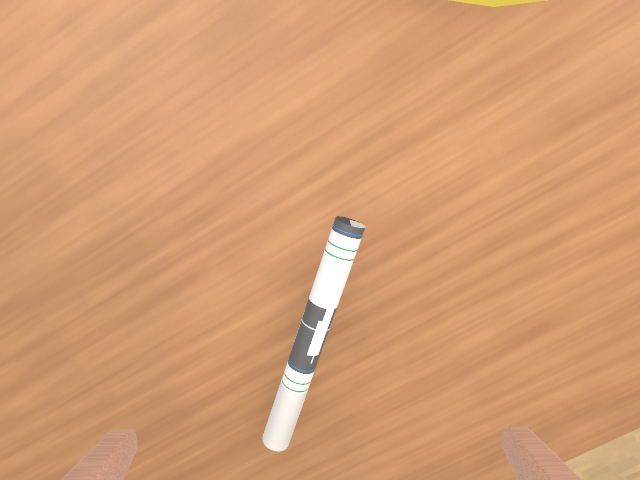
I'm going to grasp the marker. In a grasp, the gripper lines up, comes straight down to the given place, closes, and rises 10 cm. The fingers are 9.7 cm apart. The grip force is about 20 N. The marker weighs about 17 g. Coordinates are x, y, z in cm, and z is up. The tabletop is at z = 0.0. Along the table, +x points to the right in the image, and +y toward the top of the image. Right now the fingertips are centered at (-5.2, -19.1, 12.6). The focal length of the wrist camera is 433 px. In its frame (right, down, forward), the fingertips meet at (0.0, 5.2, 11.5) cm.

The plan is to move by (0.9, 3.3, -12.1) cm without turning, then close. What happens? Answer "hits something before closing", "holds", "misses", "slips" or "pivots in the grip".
slips
